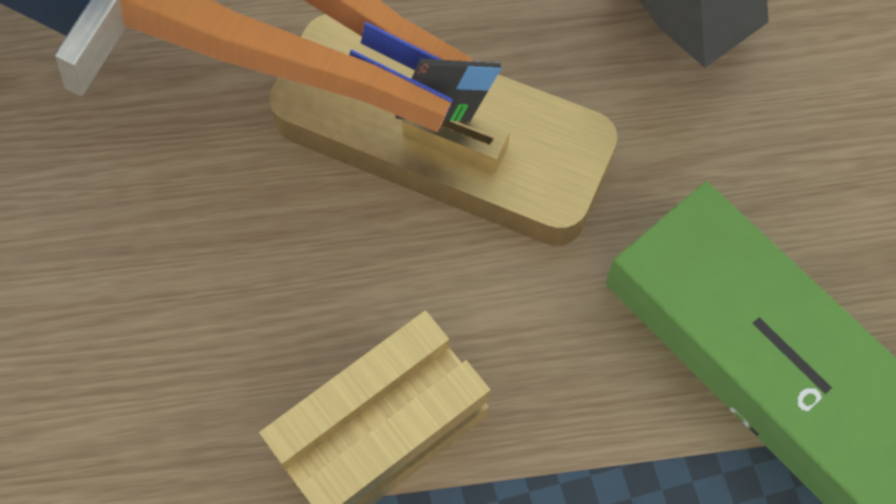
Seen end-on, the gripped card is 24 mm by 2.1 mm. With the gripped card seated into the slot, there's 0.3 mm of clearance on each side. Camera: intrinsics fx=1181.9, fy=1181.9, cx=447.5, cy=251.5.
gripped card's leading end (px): (432, 117)
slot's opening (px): (455, 126)
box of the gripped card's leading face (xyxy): [394, 113, 470, 122]
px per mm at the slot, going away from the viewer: 2.8
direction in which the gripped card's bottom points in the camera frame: [-0.27, 0.38, 0.88]
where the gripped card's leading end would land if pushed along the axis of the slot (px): (433, 123)
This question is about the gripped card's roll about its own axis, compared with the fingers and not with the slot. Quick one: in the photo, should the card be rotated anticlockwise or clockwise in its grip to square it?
It should be rotated clockwise in its grip.
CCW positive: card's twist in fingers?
+29°
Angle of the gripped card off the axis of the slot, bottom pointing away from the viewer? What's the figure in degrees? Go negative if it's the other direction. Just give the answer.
-1
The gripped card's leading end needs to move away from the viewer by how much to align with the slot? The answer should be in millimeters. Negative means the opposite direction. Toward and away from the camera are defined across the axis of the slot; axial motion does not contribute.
-1.3
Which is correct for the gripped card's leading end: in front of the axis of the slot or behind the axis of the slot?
behind
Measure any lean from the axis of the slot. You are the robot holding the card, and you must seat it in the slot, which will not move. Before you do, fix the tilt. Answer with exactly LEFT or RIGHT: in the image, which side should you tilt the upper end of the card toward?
LEFT
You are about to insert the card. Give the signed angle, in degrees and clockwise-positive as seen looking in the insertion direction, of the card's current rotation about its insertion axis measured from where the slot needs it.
-30°
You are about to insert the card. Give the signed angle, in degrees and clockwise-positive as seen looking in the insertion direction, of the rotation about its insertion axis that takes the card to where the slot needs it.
+30°
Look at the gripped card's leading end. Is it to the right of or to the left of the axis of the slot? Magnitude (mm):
7.0 mm left
